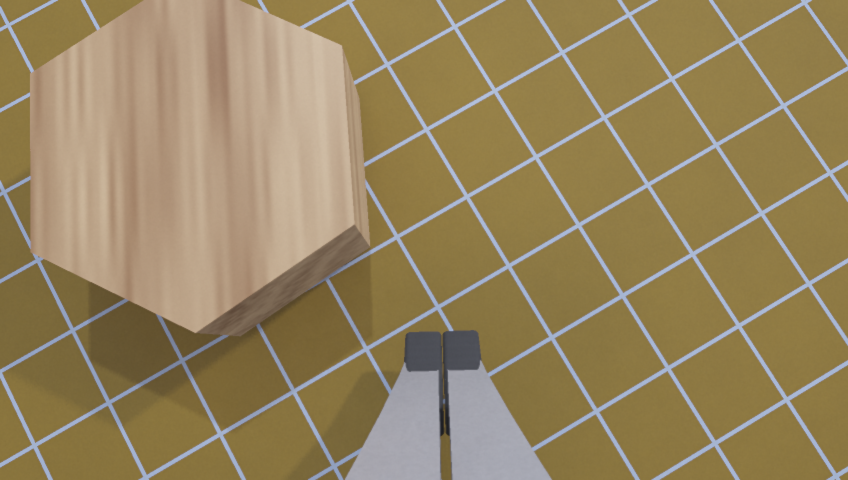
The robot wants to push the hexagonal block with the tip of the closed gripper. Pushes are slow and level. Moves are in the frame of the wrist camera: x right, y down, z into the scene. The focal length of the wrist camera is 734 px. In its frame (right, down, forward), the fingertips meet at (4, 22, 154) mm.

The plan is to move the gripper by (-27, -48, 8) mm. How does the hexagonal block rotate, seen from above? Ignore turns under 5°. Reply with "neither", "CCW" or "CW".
CCW
